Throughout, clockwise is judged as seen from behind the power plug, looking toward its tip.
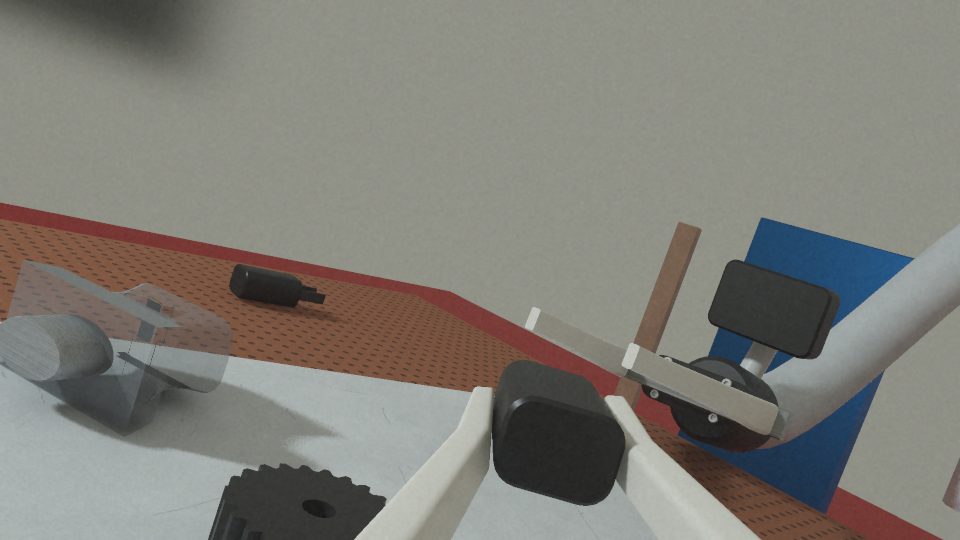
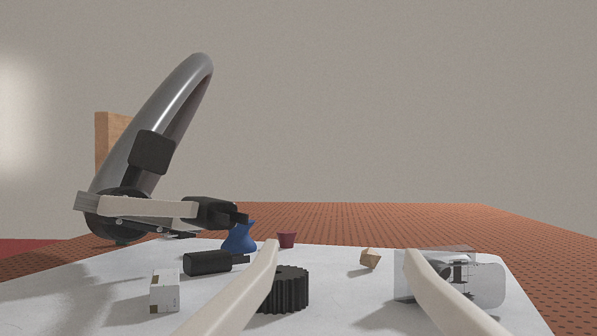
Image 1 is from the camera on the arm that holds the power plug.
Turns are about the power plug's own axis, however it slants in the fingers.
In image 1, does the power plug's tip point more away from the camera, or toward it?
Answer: away
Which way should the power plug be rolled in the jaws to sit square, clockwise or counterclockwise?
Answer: counterclockwise
